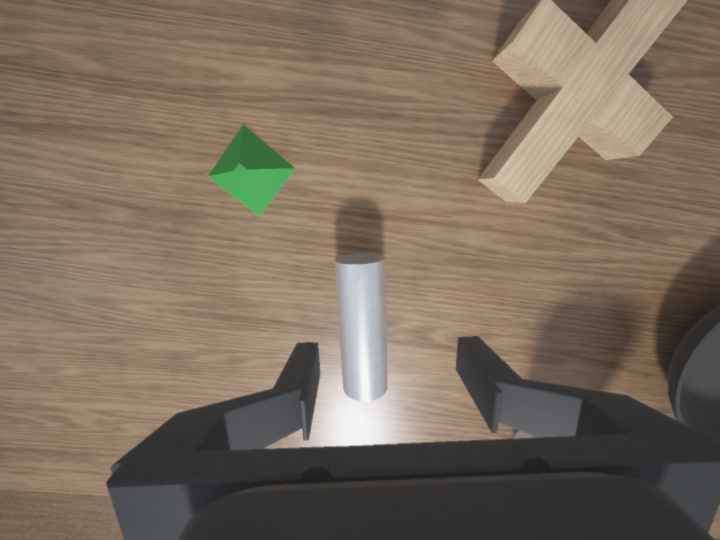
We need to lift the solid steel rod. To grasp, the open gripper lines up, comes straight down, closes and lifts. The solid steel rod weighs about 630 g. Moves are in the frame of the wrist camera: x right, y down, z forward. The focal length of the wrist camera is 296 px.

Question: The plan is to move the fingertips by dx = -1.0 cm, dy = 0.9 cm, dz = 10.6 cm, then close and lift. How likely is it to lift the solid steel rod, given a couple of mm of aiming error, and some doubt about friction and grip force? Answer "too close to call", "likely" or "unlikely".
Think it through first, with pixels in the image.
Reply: Open fingertips: (325, 326) and (391, 323)
Their height above the table: 1.5 cm
Way in: clear.
The fingers overlap it by 1.8 cm from their tips.
Width at the pads: 3.2 cm
Once gripped, the pads press on it head-on.
Weight: about 630 g
Center of mass: (362, 326), 0.0 cm horizontally from the middle of where it's gripped
The pads can hold that.
Answer: likely
